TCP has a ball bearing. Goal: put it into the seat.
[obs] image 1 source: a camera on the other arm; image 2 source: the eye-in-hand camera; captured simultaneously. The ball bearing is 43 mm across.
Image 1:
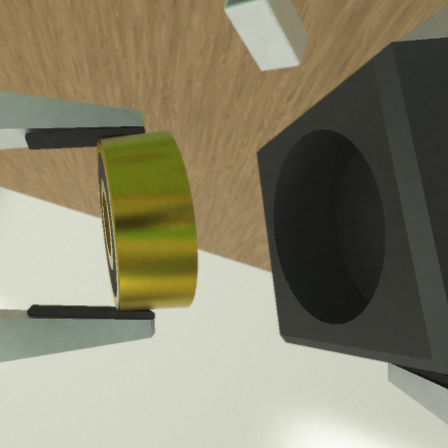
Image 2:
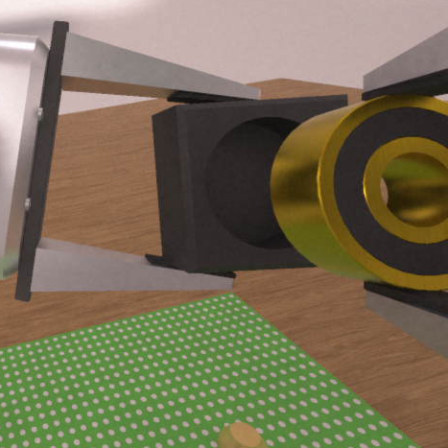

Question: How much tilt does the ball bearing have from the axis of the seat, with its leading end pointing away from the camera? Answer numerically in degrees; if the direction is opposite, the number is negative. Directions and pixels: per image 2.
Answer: -1

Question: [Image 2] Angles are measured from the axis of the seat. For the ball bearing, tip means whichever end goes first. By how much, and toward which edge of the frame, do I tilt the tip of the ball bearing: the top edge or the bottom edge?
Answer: 4° toward the top edge

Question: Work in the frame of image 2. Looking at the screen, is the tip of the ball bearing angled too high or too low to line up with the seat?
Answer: Too low
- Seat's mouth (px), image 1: (317, 225)
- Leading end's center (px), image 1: (171, 218)
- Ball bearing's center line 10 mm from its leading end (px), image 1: (129, 221)
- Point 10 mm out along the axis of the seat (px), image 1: (269, 226)
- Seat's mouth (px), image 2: (272, 182)
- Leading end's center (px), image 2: (355, 192)
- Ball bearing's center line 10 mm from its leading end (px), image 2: (393, 190)
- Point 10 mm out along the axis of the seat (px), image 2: (293, 182)
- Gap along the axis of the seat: 31.3 mm
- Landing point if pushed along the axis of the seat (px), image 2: (274, 189)
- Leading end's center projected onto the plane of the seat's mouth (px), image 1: (314, 215)

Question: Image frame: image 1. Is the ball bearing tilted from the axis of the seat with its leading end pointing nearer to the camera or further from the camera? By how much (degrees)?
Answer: 1° nearer
